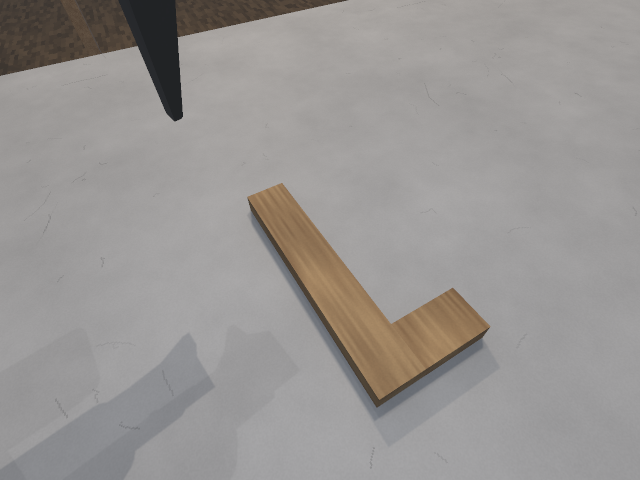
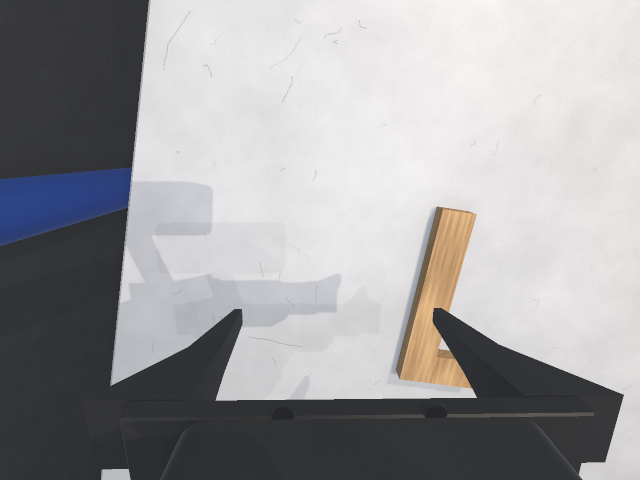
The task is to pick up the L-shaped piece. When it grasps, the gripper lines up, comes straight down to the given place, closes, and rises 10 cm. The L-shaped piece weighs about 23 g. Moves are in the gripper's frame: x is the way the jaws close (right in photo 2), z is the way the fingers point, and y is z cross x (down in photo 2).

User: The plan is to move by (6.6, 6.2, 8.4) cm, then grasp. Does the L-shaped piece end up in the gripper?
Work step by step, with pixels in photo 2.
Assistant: Open fingertips: (363, 337) and (475, 337)
Their height above the table: 0.5 cm
Way in: clear.
The fingers overlap it by 0.6 cm from their tips.
Width at the pads: 2.3 cm
Once gripped, the pads press on it about 10° from head-on.
Weight: about 23 g
Center of mass: (437, 314), 2.1 cm horizontally from the middle of where it's gripped
The pads can hold that.
Answer: Yes.
